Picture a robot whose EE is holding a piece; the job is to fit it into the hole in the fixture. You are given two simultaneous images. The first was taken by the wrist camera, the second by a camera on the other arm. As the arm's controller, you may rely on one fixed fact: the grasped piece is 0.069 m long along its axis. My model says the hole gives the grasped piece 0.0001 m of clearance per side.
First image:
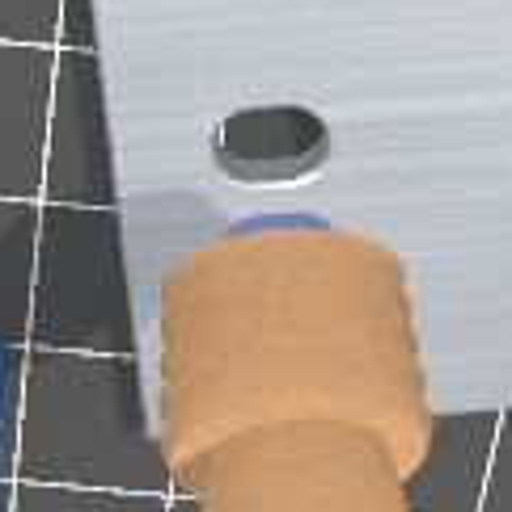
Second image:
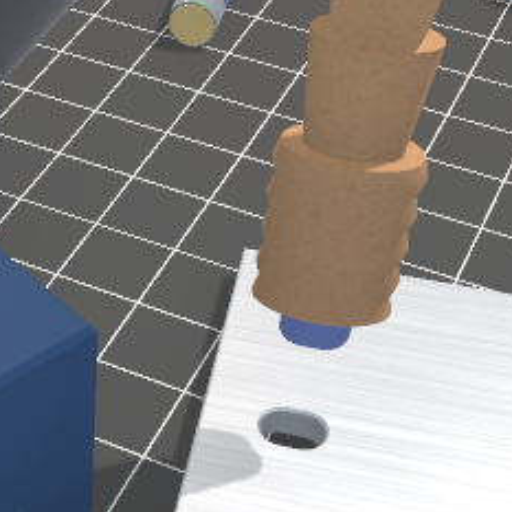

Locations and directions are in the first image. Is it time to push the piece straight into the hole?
Yes. It's lined up and straight, so push it straight in.
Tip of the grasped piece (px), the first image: (280, 250)
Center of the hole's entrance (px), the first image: (270, 147)
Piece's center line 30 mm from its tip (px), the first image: (297, 445)
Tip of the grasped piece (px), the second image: (313, 331)
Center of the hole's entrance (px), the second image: (293, 428)
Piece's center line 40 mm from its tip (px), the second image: (366, 86)
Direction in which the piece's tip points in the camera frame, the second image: [-0.01, 0.64, 0.77]
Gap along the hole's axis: 0.0205 m
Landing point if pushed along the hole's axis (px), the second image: (293, 428)
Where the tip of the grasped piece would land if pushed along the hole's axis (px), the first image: (270, 147)
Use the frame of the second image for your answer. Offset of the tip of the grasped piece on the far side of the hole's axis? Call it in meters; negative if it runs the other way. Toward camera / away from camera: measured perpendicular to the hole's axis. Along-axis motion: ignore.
0.0000
